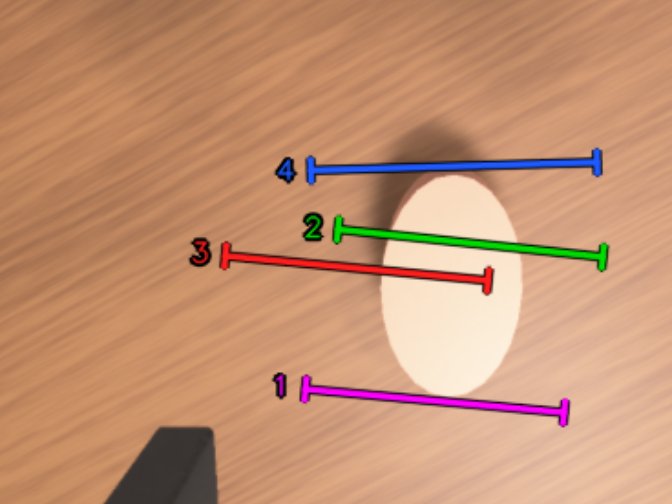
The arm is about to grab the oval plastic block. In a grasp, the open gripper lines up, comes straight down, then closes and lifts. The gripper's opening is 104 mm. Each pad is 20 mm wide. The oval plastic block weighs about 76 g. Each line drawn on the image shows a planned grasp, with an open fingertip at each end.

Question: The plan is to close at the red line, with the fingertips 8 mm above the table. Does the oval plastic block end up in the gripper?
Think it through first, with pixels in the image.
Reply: Open fingertips: [225, 255] and [487, 280]
Way in: a finger hits the oval plastic block at [517, 320].
Answer: No
